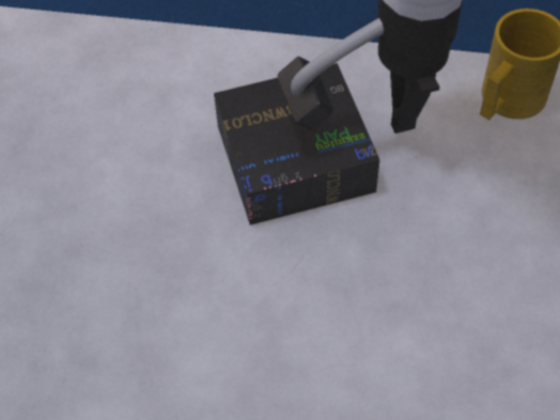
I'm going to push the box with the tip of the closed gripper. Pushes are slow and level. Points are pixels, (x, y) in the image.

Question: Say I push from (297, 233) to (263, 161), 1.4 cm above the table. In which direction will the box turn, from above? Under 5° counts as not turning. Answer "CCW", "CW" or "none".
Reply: CW
